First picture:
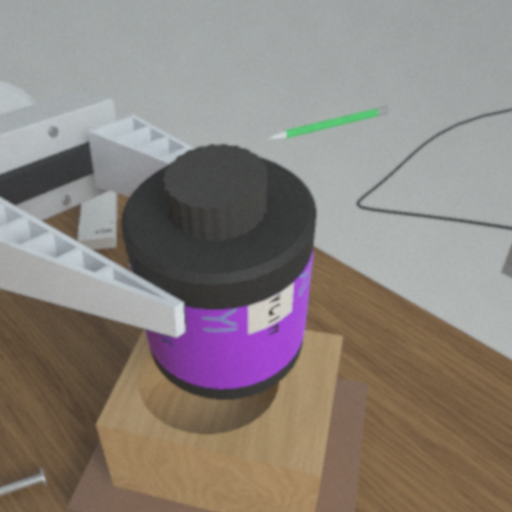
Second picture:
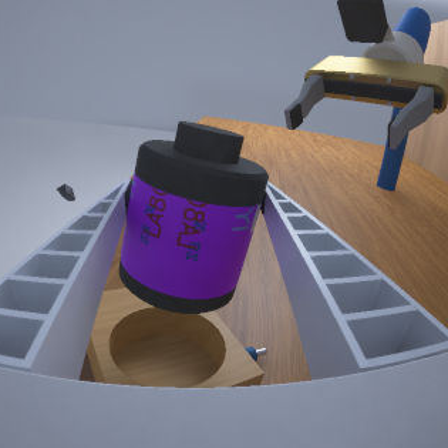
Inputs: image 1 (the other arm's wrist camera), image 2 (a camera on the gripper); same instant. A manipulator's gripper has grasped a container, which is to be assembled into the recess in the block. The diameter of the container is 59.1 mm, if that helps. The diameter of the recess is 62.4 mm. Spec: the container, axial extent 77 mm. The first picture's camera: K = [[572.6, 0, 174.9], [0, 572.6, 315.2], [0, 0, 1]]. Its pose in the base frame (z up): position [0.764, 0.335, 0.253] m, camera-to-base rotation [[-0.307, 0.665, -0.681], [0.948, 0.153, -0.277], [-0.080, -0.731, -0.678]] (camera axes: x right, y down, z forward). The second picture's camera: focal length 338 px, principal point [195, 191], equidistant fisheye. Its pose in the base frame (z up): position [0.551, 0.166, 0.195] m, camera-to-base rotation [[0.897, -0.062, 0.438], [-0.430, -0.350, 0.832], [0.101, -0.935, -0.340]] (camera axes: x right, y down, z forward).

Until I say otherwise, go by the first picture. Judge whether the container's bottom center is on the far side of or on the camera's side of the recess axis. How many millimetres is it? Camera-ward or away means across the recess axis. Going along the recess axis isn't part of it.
10 mm to the camera's side

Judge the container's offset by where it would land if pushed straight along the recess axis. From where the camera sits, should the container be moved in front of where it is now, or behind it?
behind

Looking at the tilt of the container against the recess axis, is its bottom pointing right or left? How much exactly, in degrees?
1.4° right

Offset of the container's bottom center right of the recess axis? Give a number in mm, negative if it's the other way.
+8

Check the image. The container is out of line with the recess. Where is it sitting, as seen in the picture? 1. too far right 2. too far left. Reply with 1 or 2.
1

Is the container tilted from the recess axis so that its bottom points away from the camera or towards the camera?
Away

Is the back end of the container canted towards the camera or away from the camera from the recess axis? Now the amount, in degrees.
7.9° towards
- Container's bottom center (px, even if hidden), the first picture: [225, 336]
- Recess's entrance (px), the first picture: [207, 375]
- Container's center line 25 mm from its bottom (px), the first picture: [222, 294]
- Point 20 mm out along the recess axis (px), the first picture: [206, 343]
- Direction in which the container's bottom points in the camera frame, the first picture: [0.11, 0.63, 0.77]
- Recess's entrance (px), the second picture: [167, 343]
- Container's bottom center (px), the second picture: [176, 280]
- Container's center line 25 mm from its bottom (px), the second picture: [186, 236]
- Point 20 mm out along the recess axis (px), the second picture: [169, 315]
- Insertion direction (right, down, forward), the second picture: [-0.10, 0.93, 0.34]
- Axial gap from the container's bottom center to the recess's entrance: 33 mm
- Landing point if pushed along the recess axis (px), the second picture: [172, 328]
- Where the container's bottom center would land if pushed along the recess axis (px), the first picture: [226, 391]

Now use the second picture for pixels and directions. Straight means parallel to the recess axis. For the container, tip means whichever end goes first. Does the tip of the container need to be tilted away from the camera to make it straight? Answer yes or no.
yes

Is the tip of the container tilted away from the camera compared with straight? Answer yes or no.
no
